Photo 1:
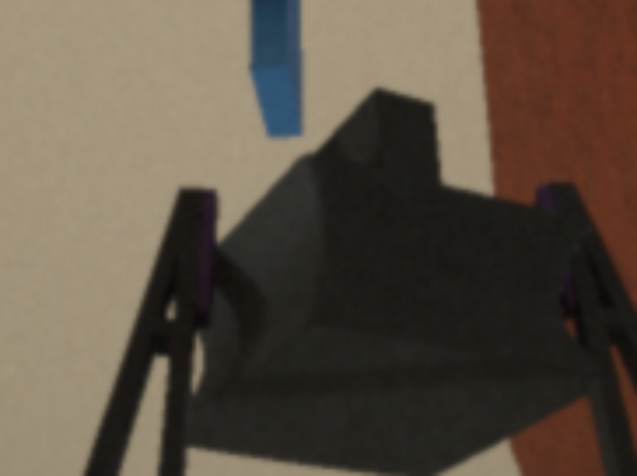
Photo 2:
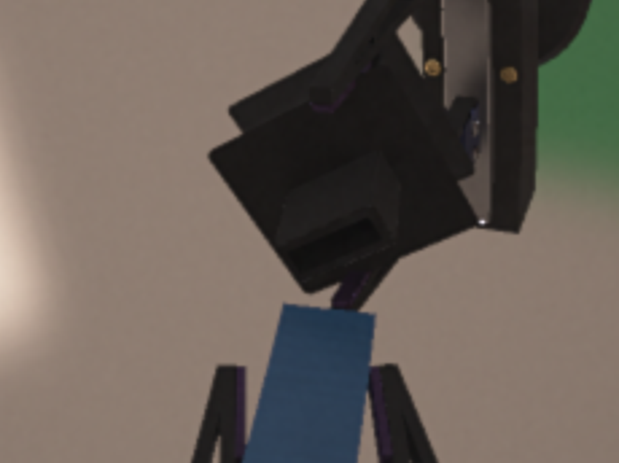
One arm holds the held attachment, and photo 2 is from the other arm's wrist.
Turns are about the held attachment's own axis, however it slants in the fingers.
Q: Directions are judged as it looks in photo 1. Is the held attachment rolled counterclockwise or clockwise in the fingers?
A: Clockwise

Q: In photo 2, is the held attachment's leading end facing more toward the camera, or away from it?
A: Toward

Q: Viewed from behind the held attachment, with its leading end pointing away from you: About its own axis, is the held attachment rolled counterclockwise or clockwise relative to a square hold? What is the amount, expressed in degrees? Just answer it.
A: 26° clockwise
